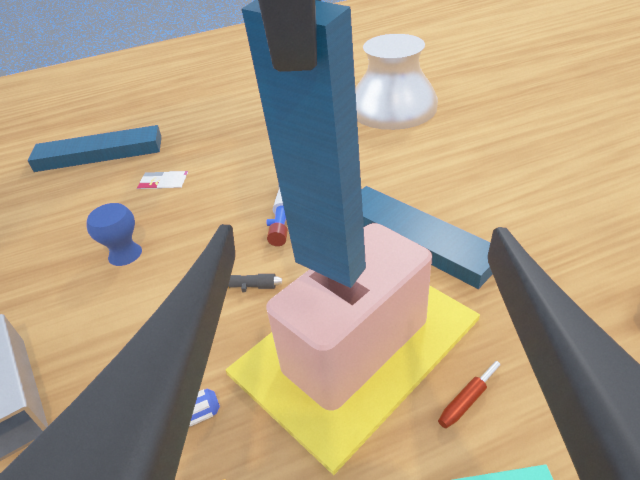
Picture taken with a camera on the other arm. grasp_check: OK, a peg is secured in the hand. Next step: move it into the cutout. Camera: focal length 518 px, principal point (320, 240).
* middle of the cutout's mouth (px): (338, 283)
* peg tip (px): (330, 265)
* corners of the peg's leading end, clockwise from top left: (311, 244), (366, 268), (350, 288), (295, 262)
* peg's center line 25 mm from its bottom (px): (325, 228)
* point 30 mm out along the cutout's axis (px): (335, 241)
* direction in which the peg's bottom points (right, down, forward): [0.10, 0.68, 0.73]
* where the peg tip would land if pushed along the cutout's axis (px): (334, 304)

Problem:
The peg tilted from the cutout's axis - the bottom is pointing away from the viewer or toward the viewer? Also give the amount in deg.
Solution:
5 degrees away

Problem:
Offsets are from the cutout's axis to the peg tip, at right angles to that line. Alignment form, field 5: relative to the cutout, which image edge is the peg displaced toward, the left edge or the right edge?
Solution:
Left edge

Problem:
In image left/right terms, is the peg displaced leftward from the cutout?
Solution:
Yes

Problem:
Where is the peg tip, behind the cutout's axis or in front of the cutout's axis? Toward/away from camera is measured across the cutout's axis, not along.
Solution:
in front

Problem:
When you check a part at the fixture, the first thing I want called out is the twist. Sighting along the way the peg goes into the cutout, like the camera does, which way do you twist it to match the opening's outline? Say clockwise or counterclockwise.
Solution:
clockwise

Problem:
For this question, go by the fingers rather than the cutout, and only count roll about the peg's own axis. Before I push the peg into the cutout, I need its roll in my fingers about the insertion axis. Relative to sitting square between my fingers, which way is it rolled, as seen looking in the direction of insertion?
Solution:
Clockwise

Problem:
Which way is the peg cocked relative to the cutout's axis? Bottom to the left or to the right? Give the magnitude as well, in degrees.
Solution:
1 degree right
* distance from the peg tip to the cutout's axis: 14.8 mm
